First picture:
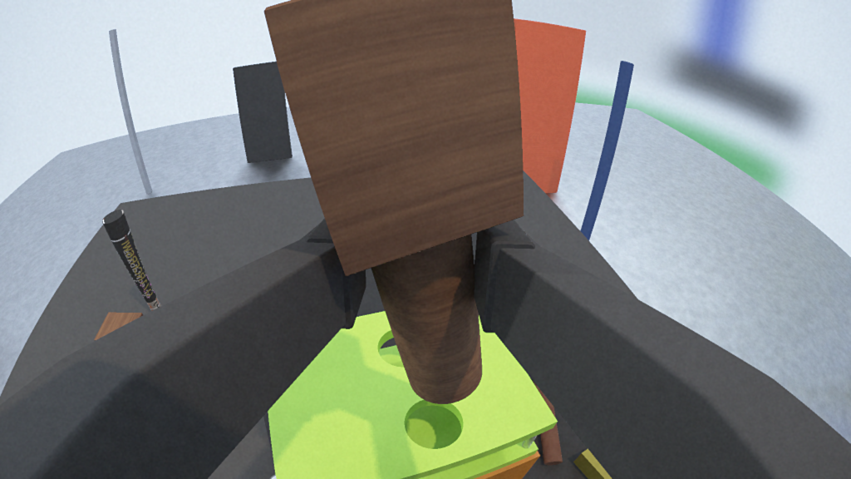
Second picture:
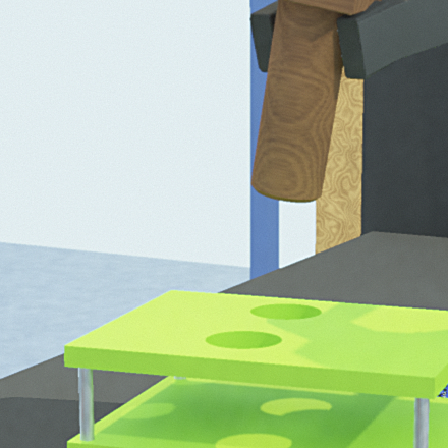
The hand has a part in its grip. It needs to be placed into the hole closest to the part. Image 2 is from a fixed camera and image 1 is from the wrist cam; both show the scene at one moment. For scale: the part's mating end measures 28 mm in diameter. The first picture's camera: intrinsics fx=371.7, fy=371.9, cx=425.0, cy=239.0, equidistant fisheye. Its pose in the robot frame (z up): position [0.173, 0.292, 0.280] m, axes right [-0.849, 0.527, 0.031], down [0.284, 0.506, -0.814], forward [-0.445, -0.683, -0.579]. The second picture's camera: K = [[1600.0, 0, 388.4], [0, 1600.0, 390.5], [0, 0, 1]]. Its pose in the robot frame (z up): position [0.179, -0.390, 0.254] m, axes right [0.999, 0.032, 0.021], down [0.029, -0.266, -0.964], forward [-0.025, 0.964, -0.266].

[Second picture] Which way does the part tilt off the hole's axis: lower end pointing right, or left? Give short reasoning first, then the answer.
Lower end at [285, 193]
50 mm back along its center line: [305, 66]
If it were straight, that would be at [285, 63]
The difference has a component of 19.8 px right
At about 2.63 px/mm, that's 19.8 / 2.63 = 7.5 mm
Its top leans asin(7.5 / 50) = 9° that way, so its lower end points left
Answer: left
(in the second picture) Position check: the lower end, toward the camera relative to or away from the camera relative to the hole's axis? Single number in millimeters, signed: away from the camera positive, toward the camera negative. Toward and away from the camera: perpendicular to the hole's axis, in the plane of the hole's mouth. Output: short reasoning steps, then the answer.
The second picture: lower end at [285, 193], hole at [286, 311]
The first picture: lower end at [445, 374], hole at [433, 422]
Let g be the gap along the axis, d the offset away from the second picture's camera, and s the offset to the right in the second picture
s ≈ -0.4 mm
In the second picture it looks 45.8 mm out along the axis: 0.98 g + 0.22 d = 45.8
In the first picture it looks 18.8 mm out along the axis: 0.45 g - 0.65 d - 0.62 s = 18.8
Solving: g = 46.0 mm, d = 3.3 mm
Answer: 3.3
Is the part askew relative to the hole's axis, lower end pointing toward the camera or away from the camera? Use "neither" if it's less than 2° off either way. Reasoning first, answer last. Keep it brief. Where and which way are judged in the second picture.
If it were straight, the part would be seen about 82° from end-on
It's seen about 76° from end-on
Its top leans 82 - 76 = 6° toward the camera, so its lower end points away from the camera
Answer: away
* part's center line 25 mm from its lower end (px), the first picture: [437, 334]
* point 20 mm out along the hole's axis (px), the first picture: [436, 403]
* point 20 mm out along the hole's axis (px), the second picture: [286, 261]
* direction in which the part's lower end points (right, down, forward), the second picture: [-0.18, 0.92, 0.35]
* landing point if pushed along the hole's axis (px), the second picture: [284, 309]
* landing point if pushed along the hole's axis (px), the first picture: [438, 426]
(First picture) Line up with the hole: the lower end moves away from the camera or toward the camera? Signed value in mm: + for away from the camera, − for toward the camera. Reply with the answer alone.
2.0
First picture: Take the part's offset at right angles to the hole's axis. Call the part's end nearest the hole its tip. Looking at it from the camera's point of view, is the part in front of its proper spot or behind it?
front
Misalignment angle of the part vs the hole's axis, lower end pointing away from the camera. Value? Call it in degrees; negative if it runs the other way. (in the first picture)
2
